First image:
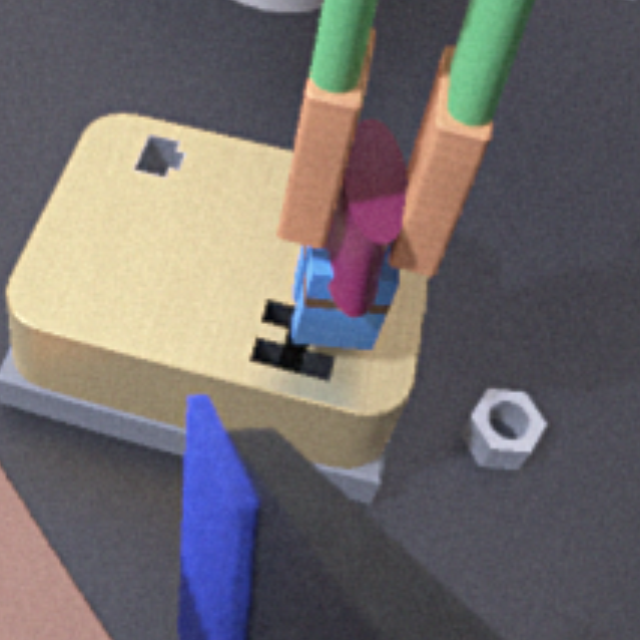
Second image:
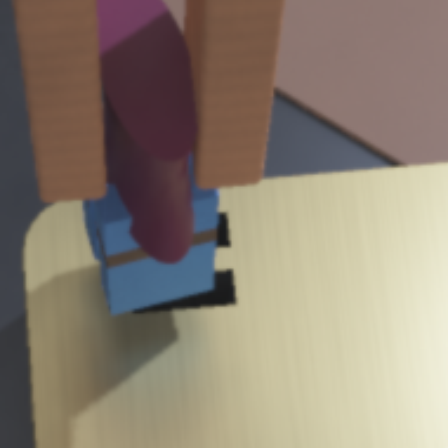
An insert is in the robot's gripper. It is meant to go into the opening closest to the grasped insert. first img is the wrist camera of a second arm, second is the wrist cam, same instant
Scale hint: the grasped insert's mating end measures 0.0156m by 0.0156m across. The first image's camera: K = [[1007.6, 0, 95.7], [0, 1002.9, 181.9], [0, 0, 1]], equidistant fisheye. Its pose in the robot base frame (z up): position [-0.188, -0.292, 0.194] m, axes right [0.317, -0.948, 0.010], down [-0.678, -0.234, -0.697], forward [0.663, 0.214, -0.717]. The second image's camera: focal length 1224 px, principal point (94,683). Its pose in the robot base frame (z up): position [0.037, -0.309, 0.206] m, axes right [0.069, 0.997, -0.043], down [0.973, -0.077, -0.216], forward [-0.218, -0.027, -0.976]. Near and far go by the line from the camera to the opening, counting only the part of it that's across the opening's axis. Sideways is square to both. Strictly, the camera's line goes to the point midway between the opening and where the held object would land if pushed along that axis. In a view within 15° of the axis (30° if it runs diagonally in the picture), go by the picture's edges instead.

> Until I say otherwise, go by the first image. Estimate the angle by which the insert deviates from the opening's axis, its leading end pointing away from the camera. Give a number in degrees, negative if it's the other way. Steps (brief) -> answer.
Leading end at (331,315)
30 mm back along its center line: (364,216)
If it were straight, that would be at (363,210)
The difference has a component of 4.7 px closer to the camera
At about 4.12 px/mm, that's 4.7 / 4.12 = 1.1 mm
Its top leans asin(1.1 / 30) = 2° that way, so its leading end points farther from the camera
So: 2
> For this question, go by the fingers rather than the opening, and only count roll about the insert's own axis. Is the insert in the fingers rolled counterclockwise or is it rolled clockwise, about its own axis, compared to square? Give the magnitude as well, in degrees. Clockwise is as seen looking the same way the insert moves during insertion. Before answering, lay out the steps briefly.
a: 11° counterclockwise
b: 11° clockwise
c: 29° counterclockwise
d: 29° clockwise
Across its leading end, its midline runs from (294,311) to (368,318)
Square in the fingers, that would run from (295,305) to (368,324)
So it's rolled about 11° counterclockwise
So: a
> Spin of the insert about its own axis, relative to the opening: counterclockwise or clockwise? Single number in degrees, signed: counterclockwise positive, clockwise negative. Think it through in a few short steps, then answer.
Across its leading end, its midline runs from (294,311) to (368,318)
Matched to the opening, that would run from (295,305) to (368,324)
So it's rolled about 11° counterclockwise
So: 11
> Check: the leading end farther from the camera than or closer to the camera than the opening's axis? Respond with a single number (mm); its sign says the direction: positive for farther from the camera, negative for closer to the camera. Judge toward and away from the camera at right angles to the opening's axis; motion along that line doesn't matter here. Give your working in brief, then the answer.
The first image: leading end at (331,315), opening at (297,339)
The second image: leading end at (148,260), opening at (180,262)
Let g be the gap along the axis, d the offset away from the first image's camera, and s the offset to the right in the first image
s ≈ 5.1 mm
In the first image it looks 6.3 mm out along the axis: 0.6 g + 0.8 d - 0.02 s = 6.3
In the second image it looks 0.2 mm out along the axis: 0.52 g - 0.85 d - 0.07 s = 0.2
Solving: g = 6.4 mm, d = 3.2 mm
So: 3.2
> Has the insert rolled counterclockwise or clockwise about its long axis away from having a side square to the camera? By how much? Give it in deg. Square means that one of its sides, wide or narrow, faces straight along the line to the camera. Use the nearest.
15° counterclockwise
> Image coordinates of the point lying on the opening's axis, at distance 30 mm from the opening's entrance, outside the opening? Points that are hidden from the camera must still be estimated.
(325,240)
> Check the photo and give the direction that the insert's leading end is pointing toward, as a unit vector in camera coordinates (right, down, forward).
[-0.01, 0.67, 0.74]
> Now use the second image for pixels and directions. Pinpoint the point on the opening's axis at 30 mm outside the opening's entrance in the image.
(186,136)
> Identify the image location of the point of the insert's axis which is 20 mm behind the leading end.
(146,172)
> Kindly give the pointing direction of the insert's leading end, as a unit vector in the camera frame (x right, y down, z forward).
[0.05, 0.25, 0.97]
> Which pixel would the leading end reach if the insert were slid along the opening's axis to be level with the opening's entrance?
(148,282)
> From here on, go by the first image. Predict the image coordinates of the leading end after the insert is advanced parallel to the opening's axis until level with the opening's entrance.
(325,333)
